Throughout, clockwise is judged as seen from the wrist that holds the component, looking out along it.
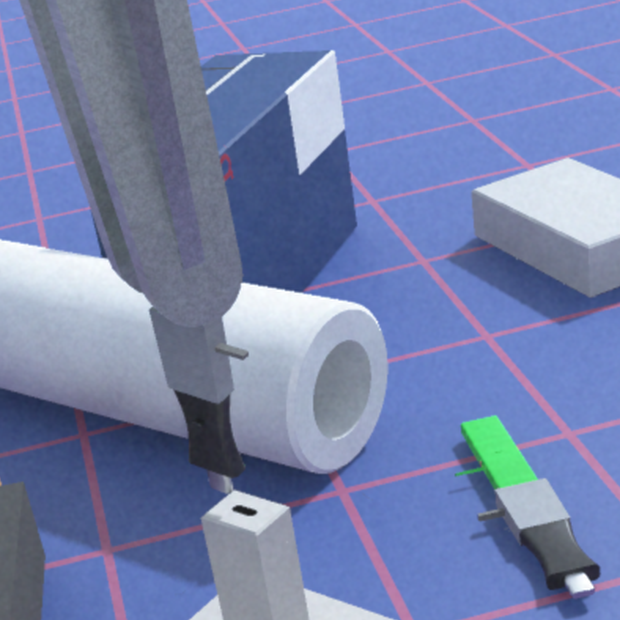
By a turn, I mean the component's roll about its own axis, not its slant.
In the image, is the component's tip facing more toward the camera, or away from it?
Away
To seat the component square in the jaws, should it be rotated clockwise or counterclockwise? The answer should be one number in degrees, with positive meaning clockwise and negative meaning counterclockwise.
29
